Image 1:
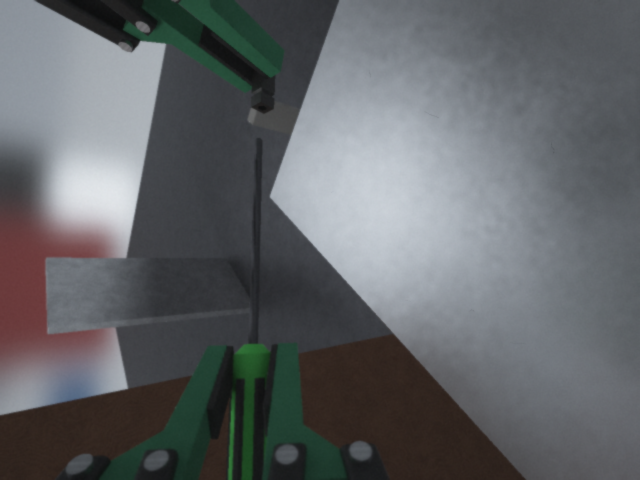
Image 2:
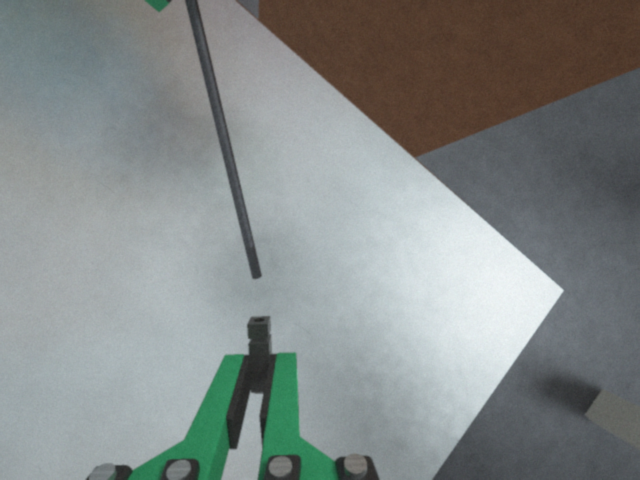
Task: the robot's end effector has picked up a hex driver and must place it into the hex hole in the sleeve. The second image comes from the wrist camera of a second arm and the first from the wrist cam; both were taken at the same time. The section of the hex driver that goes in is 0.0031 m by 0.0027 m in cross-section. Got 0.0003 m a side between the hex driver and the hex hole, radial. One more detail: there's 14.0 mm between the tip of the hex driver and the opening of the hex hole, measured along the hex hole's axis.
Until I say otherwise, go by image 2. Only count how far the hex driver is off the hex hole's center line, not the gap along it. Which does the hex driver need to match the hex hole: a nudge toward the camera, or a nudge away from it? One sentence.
It needs a nudge away from the camera.
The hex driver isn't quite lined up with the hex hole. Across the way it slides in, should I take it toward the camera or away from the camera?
away
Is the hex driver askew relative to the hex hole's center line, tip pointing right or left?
right
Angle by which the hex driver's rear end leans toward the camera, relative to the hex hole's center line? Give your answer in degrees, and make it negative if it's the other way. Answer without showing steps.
4
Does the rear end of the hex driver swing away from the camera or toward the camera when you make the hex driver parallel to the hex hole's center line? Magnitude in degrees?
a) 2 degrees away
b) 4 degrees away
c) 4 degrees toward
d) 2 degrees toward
b
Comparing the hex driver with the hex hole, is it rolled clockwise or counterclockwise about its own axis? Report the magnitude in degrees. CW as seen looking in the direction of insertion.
Unclear from this view: probably between 41 degrees clockwise and 8 degrees clockwise. I'd look again from closer, or from another side.
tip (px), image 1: (258, 139)
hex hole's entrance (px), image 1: (262, 108)
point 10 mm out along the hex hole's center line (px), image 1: (261, 131)
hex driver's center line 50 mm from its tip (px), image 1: (255, 260)
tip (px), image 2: (257, 277)
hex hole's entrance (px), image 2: (259, 320)
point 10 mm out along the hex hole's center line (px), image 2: (257, 289)
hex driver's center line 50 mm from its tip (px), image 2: (216, 108)
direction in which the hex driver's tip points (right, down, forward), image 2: [0.18, 0.95, 0.24]
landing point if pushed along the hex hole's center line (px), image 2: (259, 321)
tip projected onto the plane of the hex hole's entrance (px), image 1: (260, 107)
